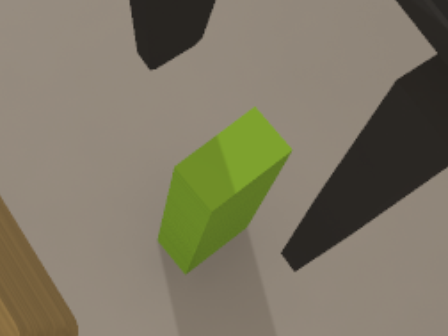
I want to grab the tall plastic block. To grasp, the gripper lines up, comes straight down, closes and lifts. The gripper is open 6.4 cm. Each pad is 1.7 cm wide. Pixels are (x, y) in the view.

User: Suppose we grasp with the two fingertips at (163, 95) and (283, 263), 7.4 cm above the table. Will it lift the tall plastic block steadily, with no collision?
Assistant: Yes.
